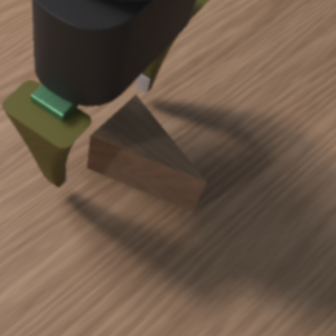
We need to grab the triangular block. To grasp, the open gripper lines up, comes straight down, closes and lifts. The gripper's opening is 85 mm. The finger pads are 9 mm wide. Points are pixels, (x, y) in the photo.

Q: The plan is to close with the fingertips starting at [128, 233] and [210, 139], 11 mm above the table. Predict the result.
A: It's held firmly, and lifts cleanly.
